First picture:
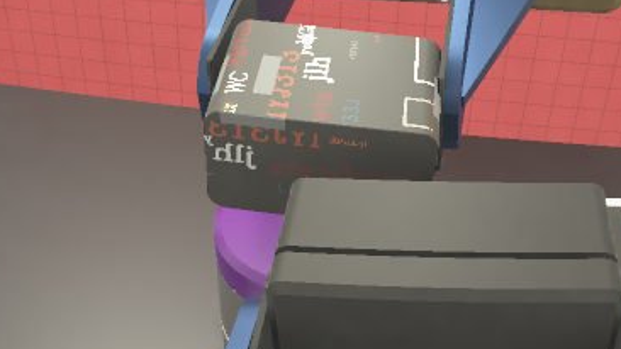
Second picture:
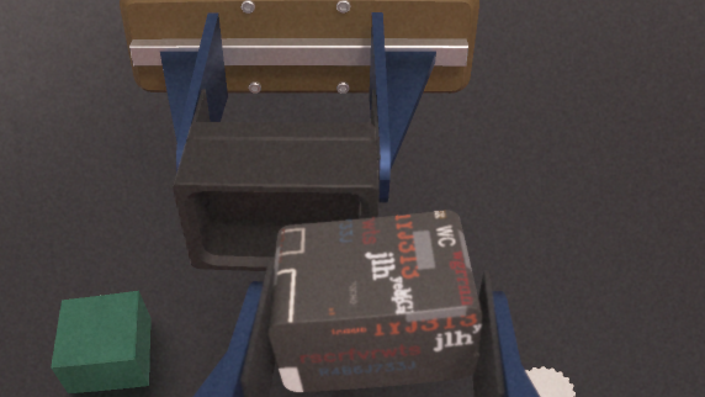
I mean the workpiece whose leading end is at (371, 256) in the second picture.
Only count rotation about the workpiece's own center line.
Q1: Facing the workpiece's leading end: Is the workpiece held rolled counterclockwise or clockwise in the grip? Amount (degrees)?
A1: clockwise, 6.0°
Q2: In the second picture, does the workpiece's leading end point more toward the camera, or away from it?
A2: away
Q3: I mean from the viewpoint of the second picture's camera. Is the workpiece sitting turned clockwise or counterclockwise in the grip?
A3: counterclockwise
